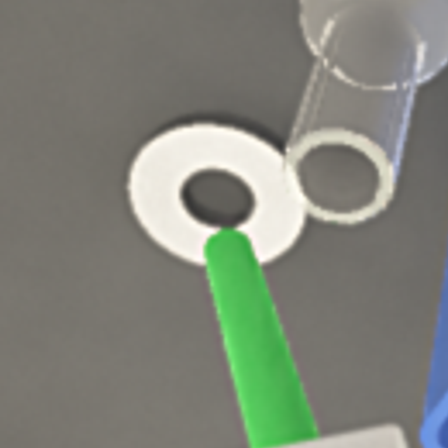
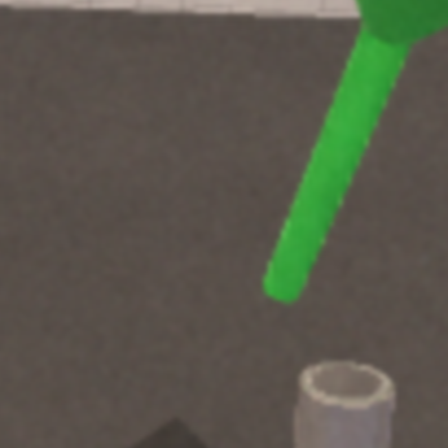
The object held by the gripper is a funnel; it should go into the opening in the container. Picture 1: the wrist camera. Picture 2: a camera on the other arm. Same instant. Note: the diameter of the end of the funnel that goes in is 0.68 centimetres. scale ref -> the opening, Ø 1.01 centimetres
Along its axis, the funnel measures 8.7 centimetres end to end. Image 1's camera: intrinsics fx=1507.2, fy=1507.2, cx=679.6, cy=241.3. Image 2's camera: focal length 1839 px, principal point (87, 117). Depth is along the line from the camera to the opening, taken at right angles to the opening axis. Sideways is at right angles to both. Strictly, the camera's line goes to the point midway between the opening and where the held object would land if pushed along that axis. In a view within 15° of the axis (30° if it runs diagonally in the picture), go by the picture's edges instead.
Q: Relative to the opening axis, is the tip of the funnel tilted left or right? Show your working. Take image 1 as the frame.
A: Tip at (227, 248)
30 mm back along its center line: (278, 420)
If it were straight, that would be at (163, 429)
The difference has a component of 107.1 px right
At about 10.56 px/mm, that's 107.1 / 10.56 = 10.1 mm
Its rear end leans asin(10.1 / 30) = 20° that way, so its tip points left
So: left
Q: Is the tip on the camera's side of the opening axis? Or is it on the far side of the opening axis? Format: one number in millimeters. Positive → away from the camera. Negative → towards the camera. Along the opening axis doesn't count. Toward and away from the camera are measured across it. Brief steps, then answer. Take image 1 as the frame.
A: Image 1: tip at (227, 248), opening at (337, 178)
Image 2: tip at (281, 289), opening at (346, 382)
Let g be the gap along the axis, d the offset away from image 1's camera, and s the offset to the right in image 1
s ≈ -9.5 mm
In image 1 it looks 10.8 mm out along the axis: 0.57 g + 0.82 d + 0.04 s = 10.8
In image 2 it looks 12.5 mm out along the axis: 0.89 g - 0.26 d - 0.37 s = 12.5
Solving: g = 11.7 mm, d = 5.5 mm
So: 5.5
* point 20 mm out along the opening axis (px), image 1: (310, 279)
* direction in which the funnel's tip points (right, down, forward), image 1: [-0.39, -0.56, 0.73]
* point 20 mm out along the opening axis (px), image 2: (354, 253)
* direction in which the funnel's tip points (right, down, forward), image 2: [-0.25, 0.80, 0.55]
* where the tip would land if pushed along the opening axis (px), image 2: (277, 362)
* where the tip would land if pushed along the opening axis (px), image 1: (247, 191)
